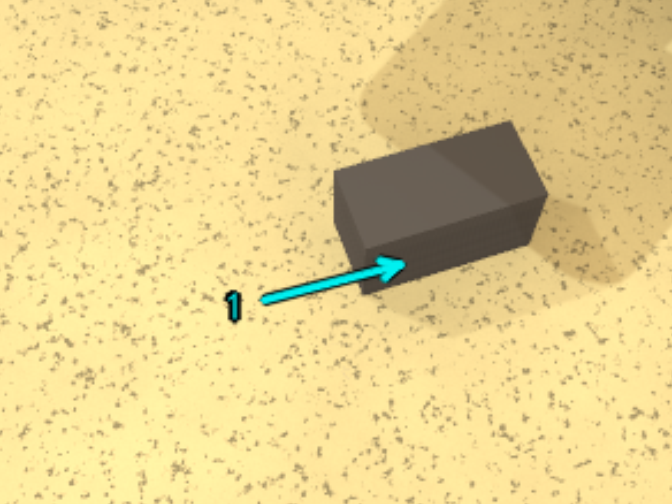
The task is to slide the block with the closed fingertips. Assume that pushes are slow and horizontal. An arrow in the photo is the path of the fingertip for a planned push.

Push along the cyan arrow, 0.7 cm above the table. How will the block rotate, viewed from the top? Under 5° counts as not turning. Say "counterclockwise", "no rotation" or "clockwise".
counterclockwise
